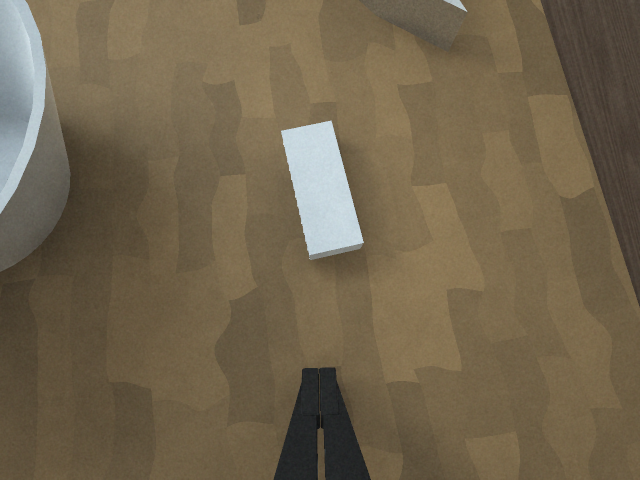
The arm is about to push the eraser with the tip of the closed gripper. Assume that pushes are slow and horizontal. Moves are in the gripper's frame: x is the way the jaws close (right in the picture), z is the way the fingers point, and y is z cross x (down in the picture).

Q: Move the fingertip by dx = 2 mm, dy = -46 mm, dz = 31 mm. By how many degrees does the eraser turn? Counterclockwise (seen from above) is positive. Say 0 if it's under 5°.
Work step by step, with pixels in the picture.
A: The push goes from (319, 374) to (320, 238).
In the picture, it goes mostly up.
The center of mass is at (320, 190).
The push's line passes through the center of mass.
Pushing up, through the center of mass, slides it with almost no turn.
Answer: 0
